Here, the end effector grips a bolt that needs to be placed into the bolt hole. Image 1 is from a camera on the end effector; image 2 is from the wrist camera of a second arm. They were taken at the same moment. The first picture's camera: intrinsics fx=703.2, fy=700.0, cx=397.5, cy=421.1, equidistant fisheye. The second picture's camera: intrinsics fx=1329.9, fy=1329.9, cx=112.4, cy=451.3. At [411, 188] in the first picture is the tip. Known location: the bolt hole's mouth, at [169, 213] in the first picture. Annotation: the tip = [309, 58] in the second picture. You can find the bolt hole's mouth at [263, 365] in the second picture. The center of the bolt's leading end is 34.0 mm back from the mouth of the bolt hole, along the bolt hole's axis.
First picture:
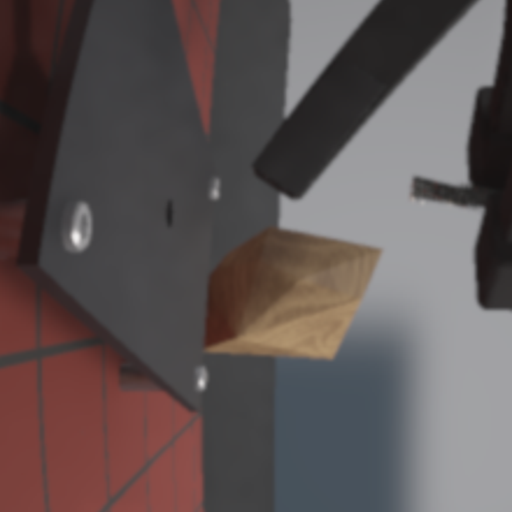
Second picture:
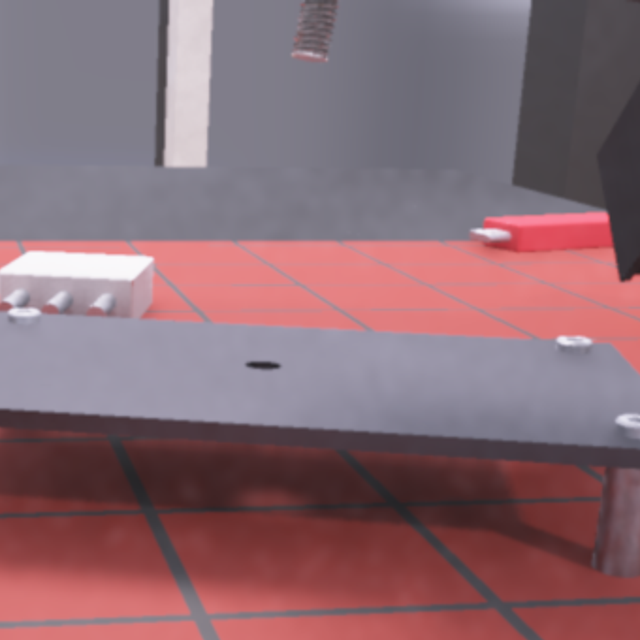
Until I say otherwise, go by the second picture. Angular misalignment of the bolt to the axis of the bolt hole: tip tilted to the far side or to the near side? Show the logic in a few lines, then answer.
If it were straight, the bolt would be seen about 90° from end-on
It's seen about 99° from end-on
Its back end leans 99 - 90 = 9° to the far side, so its tip points to the near side
Final answer: near side
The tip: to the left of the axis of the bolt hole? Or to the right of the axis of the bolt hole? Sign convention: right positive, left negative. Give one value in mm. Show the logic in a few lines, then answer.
Tip at [309, 58], bolt hole at [263, 365]
Gap along the axis ≈ 34.0 mm
Pushed straight in, it lands at [290, 373]
Its miss has a component of 27.5 px right
Scale that way ≈ 8.82 px/mm
Offset = 27.5 / 8.82 = 3.1 mm
Final answer: 3.1
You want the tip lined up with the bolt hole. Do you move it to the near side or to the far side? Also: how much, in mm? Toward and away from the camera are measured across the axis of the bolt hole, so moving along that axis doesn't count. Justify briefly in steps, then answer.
The second picture: tip at [309, 58], bolt hole at [263, 365]
The first picture: tip at [411, 188], bolt hole at [169, 213]
Let g be the gap along the axis, d the offset away from the second picture's camera, and s the offset to the right in the second picture
s ≈ 3.1 mm
In the second picture it looks 32.4 mm out along the axis: 0.97 g + 0.23 d = 32.4
In the first picture it looks -4.2 mm across the axis (down is positive): 0.92 d - 0.38 s = -4.2
Solving: g = 34.2 mm, d = -3.3 mm
Final answer: far side, 3.3 mm
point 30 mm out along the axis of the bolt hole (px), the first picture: [380, 216]
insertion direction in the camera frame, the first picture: [-0.99, -0.02, -0.12]
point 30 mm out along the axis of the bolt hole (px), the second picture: [277, 96]
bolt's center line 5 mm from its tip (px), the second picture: [318, 10]
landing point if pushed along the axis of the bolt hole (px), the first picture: [167, 183]
